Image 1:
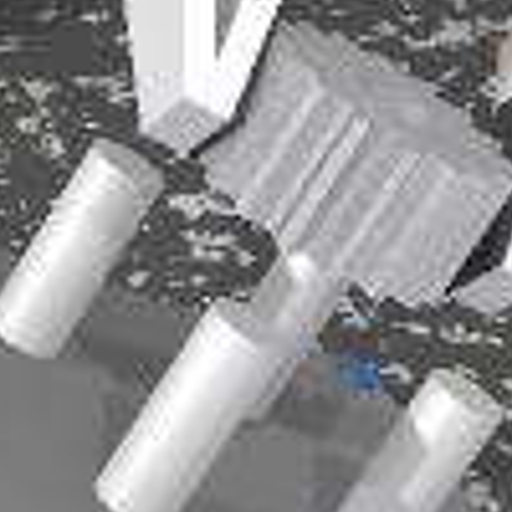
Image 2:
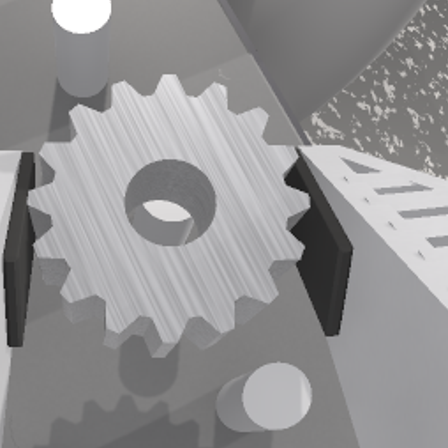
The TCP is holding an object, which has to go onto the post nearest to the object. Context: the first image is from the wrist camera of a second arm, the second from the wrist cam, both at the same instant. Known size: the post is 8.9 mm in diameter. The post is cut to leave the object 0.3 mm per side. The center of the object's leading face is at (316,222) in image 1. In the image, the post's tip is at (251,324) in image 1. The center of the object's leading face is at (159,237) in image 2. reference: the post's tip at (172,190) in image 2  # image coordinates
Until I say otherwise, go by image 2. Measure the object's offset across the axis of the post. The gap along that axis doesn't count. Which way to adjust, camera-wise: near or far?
Far.
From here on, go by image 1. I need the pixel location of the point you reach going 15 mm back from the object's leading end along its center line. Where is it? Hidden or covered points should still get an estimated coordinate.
(396,102)
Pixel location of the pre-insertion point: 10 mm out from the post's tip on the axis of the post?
(304,245)
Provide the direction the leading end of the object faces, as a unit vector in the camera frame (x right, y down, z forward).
[-0.50, 0.79, 0.35]
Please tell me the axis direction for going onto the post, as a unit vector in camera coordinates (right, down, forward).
[-0.50, 0.79, 0.35]
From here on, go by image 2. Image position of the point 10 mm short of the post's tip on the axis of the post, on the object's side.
(179,166)
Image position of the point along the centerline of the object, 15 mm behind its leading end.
(170,202)
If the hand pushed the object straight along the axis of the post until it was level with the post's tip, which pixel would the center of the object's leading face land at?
(153,255)
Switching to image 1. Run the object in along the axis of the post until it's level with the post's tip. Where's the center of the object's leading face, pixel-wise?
(265,299)
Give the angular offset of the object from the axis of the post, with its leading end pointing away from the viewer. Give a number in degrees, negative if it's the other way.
0
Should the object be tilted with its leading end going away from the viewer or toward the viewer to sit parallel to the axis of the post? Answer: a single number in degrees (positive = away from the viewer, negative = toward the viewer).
0
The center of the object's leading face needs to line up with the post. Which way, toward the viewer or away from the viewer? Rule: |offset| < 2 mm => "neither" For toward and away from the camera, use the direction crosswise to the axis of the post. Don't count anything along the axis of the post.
Toward
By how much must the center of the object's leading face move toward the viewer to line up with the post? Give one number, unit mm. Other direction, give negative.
+9
